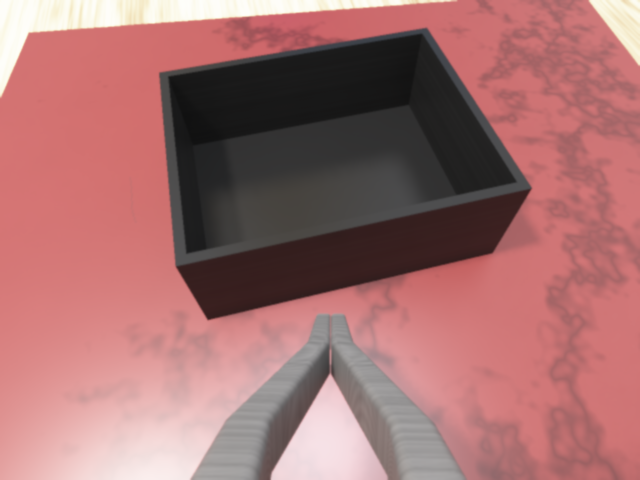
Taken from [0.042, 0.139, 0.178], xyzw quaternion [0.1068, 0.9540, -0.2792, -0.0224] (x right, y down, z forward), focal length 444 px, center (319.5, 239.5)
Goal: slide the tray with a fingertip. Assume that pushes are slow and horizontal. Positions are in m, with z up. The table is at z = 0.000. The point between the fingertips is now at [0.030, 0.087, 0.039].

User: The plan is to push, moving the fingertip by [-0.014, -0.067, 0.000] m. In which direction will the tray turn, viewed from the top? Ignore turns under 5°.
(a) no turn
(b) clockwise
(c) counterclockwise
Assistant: a

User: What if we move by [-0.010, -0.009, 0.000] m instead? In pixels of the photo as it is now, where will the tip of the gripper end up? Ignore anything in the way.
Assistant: [352, 299]

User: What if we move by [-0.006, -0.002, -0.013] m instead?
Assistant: [344, 334]

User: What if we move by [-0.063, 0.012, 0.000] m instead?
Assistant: [525, 323]
